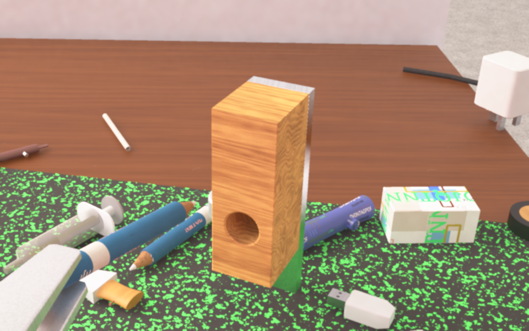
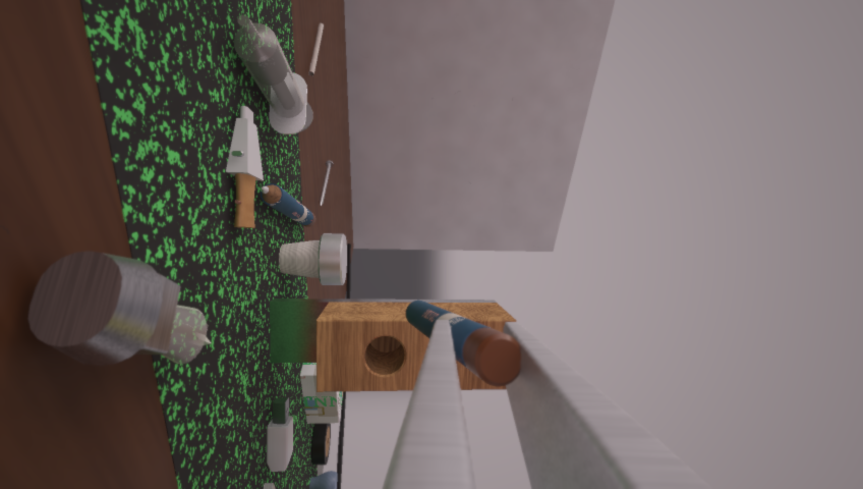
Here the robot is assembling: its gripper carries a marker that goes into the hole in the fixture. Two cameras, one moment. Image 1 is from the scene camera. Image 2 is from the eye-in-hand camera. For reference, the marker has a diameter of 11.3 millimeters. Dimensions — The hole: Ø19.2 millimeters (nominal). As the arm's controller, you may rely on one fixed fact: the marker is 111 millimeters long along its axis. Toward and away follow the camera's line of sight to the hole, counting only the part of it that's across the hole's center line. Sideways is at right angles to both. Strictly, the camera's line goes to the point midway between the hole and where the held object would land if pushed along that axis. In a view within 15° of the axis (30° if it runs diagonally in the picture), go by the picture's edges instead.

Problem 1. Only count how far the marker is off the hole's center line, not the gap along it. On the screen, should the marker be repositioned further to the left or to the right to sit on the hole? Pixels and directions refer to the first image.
It should be repositioned further to the right.
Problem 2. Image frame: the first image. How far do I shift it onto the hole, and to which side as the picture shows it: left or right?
26.7 mm to the right
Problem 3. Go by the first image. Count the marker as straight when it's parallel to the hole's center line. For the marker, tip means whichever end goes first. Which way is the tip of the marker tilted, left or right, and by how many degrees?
Right, 10 degrees
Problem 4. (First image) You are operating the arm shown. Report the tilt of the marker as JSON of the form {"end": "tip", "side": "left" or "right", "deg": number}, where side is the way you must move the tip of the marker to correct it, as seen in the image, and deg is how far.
{"end": "tip", "side": "left", "deg": 10}
